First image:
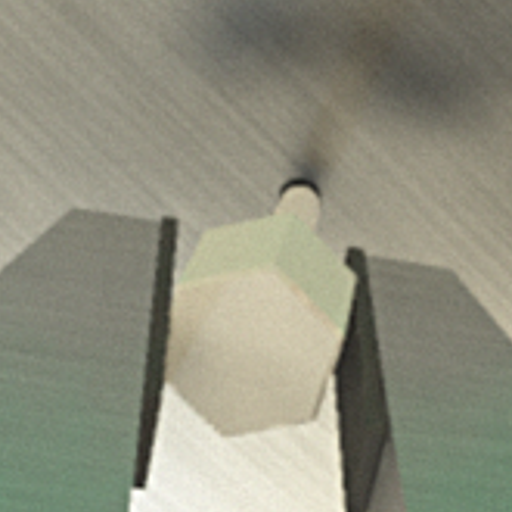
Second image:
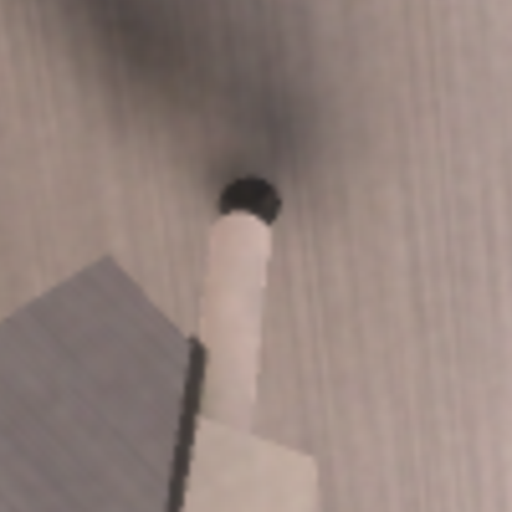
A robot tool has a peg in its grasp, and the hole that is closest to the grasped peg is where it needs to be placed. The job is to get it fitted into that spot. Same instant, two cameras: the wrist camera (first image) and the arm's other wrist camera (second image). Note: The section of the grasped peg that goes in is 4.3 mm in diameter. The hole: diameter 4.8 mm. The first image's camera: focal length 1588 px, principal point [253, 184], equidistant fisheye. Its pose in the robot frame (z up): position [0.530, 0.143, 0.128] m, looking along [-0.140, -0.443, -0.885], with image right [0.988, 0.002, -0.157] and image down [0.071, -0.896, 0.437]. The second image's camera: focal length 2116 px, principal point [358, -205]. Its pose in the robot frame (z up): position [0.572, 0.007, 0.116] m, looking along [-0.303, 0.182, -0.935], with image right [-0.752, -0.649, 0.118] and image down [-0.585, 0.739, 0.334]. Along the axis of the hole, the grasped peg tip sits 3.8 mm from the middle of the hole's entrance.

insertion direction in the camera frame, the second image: [-0.12, -0.33, 0.94]
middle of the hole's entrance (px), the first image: [300, 197]
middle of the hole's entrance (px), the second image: [249, 204]
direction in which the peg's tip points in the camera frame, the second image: [0.02, -0.45, 0.89]
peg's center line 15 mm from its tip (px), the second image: [225, 374]
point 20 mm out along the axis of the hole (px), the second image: [269, 356]
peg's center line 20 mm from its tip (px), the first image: [278, 267]
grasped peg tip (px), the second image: [240, 235]
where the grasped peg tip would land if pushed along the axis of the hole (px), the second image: [237, 209]
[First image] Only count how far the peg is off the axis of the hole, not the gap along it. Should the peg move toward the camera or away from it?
away
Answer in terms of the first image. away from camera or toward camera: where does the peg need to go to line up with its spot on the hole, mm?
away from camera, 1 mm
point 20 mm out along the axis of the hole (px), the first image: [273, 289]
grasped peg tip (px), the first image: [300, 206]
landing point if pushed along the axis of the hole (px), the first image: [304, 190]
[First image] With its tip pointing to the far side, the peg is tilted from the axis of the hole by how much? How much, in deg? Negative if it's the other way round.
10
